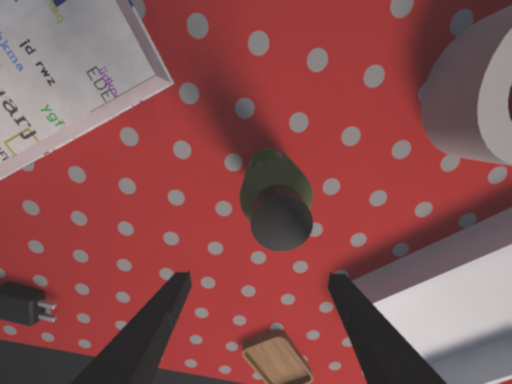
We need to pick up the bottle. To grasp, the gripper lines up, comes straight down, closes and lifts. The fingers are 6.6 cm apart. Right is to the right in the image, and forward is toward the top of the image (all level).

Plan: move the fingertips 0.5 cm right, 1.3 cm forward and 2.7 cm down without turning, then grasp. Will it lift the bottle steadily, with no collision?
No

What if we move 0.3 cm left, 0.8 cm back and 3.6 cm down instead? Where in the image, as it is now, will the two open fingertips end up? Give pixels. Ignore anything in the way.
[205, 247] and [304, 248]

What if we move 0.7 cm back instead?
[192, 289] and [326, 291]

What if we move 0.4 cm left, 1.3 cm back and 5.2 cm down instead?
[210, 241] and [298, 242]

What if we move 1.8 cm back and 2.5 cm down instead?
[206, 272] and [312, 273]

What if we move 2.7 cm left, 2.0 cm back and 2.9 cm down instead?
[167, 269] and [267, 270]

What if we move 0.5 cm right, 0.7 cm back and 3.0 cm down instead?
[214, 253] and [318, 254]

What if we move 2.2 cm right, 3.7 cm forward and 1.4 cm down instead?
[237, 196] and [373, 196]

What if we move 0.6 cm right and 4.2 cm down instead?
[219, 233] and [317, 234]
